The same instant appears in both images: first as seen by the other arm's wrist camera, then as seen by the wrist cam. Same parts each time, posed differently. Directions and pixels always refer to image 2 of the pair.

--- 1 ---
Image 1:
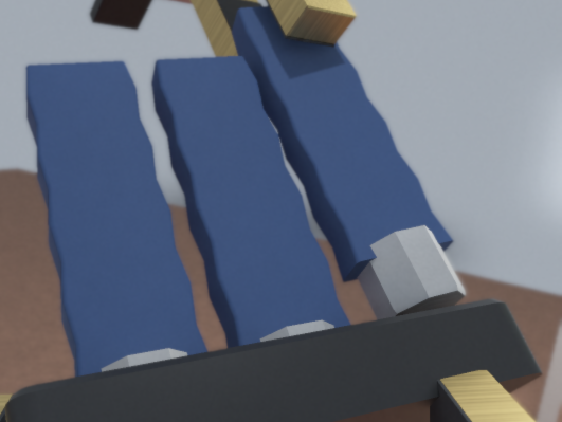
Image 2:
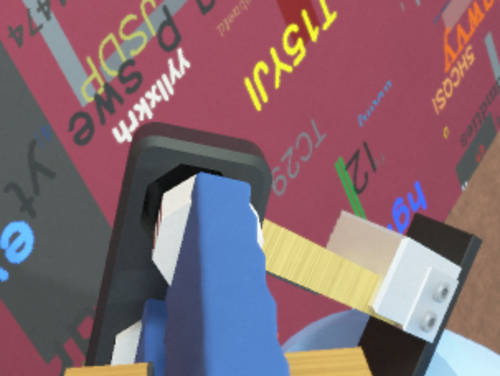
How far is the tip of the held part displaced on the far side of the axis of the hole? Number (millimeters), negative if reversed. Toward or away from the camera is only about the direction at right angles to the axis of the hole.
1
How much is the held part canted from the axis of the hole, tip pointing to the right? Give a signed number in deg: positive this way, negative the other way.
1.2
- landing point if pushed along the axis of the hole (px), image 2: (205, 217)
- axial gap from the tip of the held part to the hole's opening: 3 mm

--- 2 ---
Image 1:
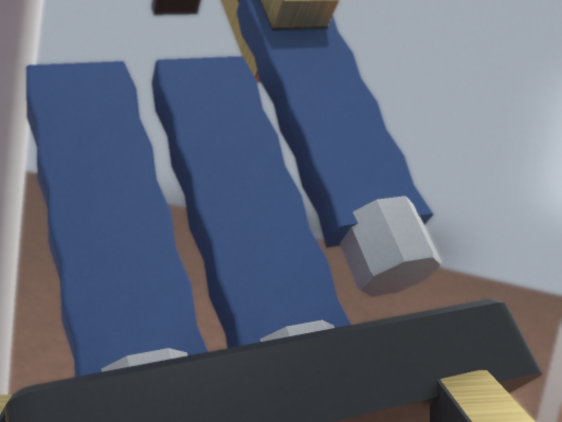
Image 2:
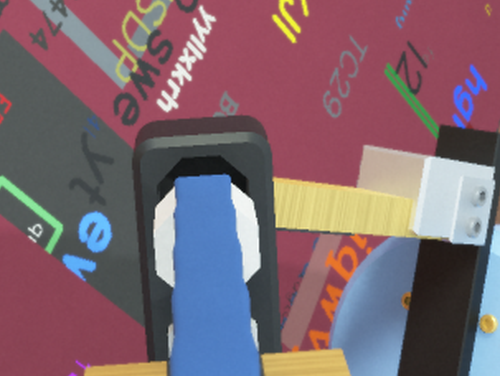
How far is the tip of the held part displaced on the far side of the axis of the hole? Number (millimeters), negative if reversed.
0
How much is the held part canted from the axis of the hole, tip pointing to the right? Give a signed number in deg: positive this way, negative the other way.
0.0
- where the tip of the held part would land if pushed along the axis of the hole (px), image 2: (203, 201)
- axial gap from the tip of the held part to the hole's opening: 12 mm

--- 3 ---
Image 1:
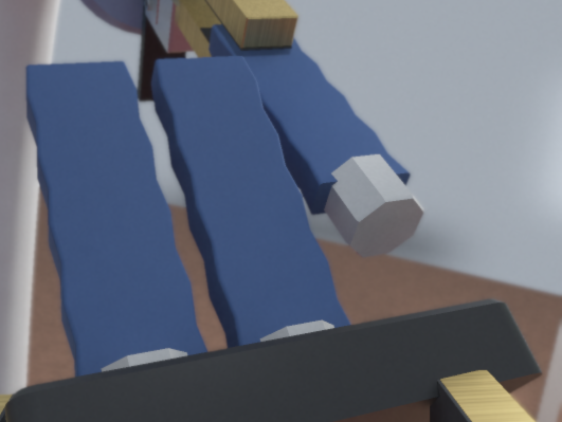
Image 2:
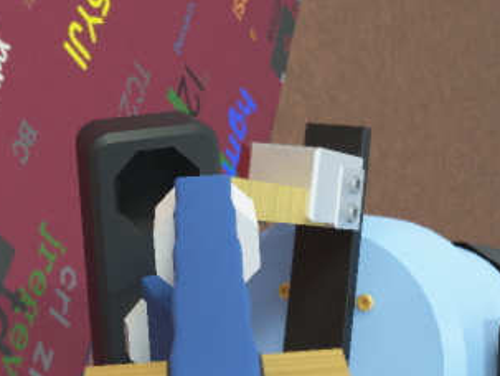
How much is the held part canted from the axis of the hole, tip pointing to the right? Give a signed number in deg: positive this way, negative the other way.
15.4
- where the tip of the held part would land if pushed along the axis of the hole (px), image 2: (172, 190)
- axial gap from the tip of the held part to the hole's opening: 23 mm
